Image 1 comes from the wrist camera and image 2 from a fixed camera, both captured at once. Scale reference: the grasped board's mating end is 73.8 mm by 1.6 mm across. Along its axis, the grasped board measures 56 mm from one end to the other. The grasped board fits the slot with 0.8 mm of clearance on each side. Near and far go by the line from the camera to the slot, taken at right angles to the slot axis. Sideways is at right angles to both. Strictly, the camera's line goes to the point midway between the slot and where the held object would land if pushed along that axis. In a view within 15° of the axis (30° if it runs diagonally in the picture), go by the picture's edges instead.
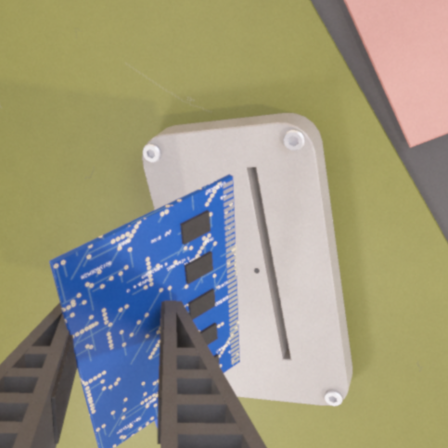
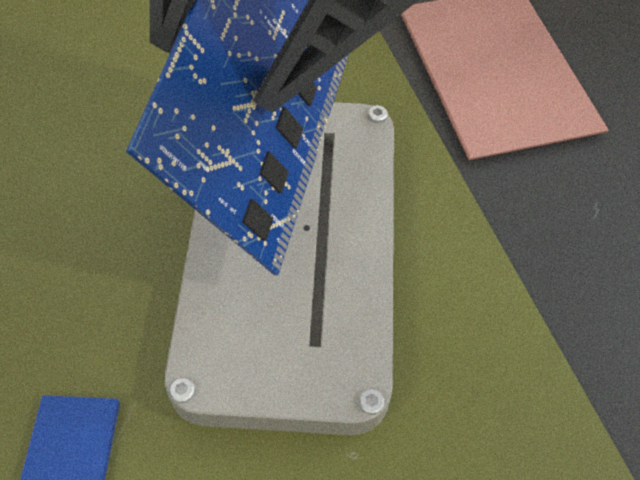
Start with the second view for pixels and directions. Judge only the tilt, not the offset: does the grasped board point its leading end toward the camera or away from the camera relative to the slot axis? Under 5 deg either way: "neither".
neither
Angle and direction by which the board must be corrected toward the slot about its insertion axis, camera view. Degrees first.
13.8° counterclockwise
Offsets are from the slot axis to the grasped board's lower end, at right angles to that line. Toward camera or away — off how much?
9.8 mm away from the camera.
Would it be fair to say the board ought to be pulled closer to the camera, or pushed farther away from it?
pulled
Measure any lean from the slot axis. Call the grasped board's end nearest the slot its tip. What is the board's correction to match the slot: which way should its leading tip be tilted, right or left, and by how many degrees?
Left, 30.1 degrees
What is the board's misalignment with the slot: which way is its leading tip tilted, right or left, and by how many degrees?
Right, 30.1 degrees
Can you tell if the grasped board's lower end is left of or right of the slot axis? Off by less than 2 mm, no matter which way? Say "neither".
left
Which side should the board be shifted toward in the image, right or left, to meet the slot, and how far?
Right, 2.8 mm
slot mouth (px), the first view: (270, 270)
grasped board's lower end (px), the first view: (235, 278)
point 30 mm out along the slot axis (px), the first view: (242, 319)
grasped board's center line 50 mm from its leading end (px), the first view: (98, 359)
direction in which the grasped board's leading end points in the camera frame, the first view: [0.78, -0.41, 0.47]
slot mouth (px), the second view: (322, 229)
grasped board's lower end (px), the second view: (314, 157)
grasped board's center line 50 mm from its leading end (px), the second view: (205, 33)
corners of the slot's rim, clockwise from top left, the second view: (324, 132), (334, 132), (320, 346), (308, 345)
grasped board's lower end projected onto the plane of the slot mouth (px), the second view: (313, 202)
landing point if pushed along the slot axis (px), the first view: (256, 245)
